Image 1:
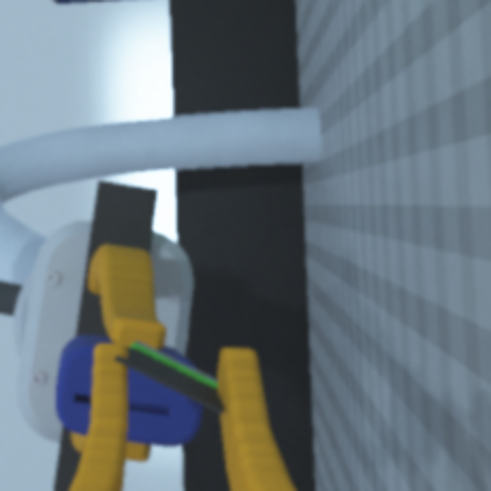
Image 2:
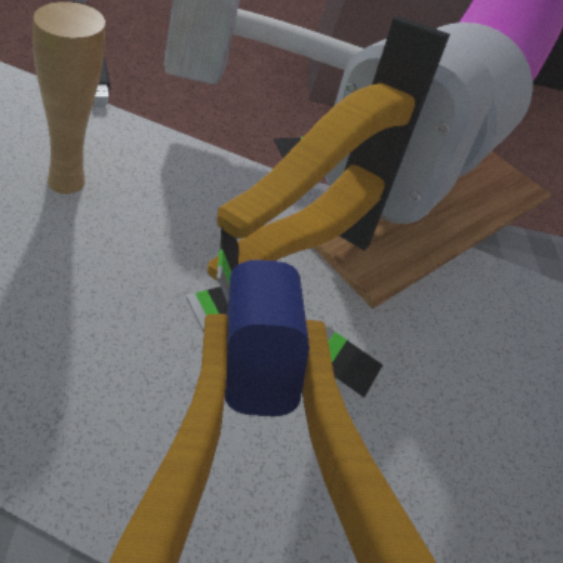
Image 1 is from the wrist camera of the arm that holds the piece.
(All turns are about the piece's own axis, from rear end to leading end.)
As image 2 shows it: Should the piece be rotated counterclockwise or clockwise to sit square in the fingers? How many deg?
Clockwise, 23°
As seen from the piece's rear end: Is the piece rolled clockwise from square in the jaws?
Yes
